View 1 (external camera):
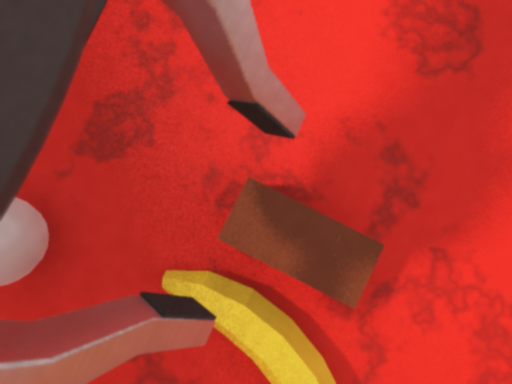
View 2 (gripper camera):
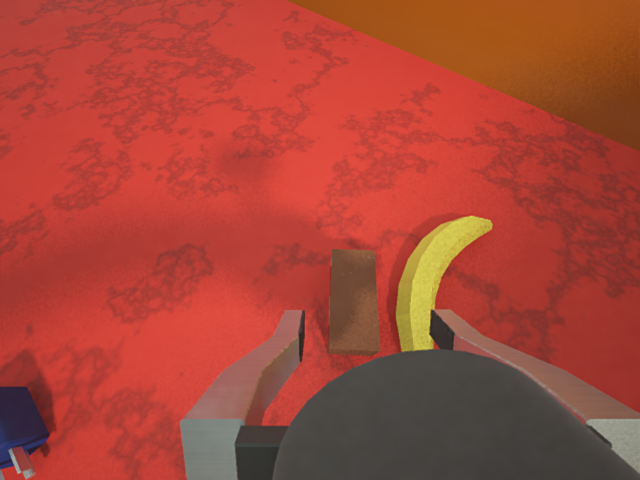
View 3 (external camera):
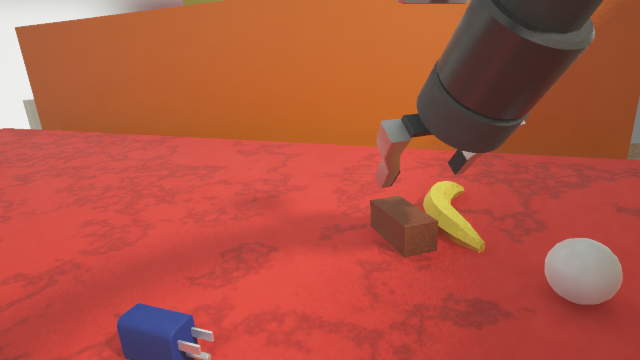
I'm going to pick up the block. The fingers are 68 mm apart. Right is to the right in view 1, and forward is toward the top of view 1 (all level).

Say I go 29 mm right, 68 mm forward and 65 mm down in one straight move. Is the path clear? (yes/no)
no
